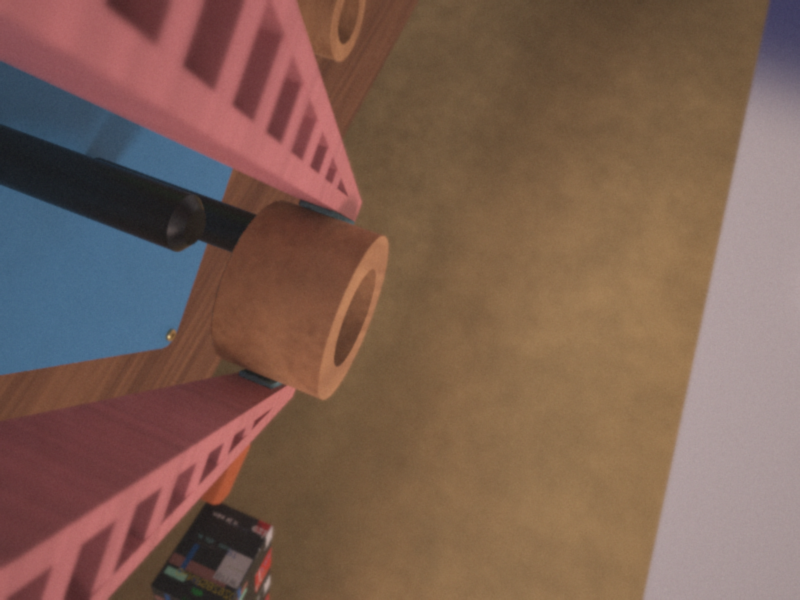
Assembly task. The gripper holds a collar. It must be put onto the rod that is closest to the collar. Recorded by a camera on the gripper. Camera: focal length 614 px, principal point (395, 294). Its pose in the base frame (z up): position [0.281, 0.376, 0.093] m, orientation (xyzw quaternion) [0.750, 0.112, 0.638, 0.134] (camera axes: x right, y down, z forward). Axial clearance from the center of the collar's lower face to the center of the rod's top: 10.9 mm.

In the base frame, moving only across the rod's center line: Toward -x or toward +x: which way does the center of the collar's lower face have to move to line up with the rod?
-x

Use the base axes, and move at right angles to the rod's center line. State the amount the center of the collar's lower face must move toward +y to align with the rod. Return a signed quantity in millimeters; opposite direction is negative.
6.1

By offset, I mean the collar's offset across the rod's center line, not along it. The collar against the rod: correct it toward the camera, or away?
toward the camera

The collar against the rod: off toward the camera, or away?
away

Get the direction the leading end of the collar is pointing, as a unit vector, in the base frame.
[0.00, 0.00, -1.00]

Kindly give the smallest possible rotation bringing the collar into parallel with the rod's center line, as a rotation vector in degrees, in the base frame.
[0, 0, 0]

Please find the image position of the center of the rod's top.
(195, 227)

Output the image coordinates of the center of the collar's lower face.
(257, 280)

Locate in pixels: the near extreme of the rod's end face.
(186, 223)

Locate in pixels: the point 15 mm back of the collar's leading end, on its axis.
(328, 307)

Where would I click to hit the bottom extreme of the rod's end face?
(188, 244)

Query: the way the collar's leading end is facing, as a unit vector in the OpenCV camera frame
[-0.93, -0.34, 0.15]

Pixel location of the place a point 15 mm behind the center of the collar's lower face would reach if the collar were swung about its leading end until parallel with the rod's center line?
(328, 307)

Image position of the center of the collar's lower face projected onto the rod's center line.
(249, 247)

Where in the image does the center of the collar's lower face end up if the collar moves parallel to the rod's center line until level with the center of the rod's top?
(207, 261)
